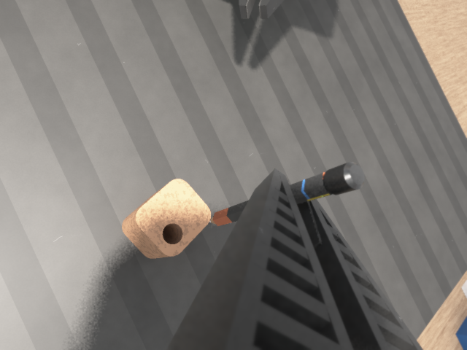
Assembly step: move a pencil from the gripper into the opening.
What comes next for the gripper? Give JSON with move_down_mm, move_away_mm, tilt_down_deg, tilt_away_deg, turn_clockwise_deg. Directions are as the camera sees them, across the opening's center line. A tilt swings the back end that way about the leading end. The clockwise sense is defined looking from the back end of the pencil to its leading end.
{"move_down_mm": 0.3, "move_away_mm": 1.2, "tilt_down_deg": 0, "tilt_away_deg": 0, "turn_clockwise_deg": 0}

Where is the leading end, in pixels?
[210, 221]

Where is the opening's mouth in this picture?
[172, 233]

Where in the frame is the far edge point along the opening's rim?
[182, 230]

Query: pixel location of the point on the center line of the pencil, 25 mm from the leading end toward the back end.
[235, 213]

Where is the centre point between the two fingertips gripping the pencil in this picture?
[285, 193]

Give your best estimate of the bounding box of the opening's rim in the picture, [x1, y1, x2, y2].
[162, 223, 182, 244]

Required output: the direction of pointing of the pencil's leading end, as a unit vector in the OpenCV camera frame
[-0.47, 0.26, 0.84]

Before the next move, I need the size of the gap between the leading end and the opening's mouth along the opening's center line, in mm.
59.5

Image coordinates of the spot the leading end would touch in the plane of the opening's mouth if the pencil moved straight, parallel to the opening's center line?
[170, 233]
